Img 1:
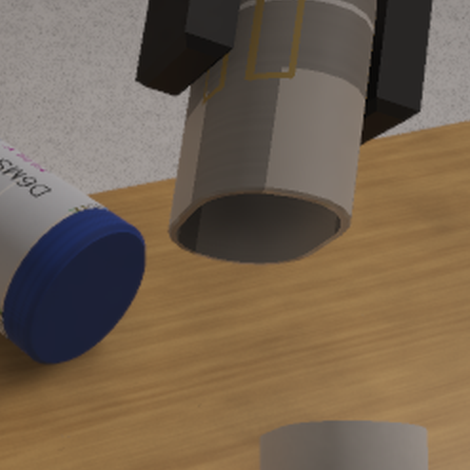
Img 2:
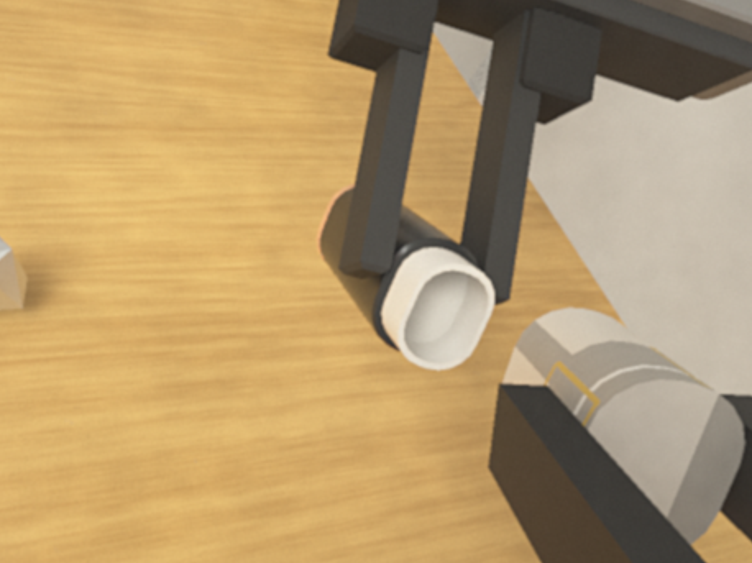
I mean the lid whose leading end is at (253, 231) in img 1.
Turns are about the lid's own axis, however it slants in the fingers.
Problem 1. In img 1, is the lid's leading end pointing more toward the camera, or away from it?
toward
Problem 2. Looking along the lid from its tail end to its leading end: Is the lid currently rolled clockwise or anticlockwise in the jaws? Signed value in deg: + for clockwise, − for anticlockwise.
11
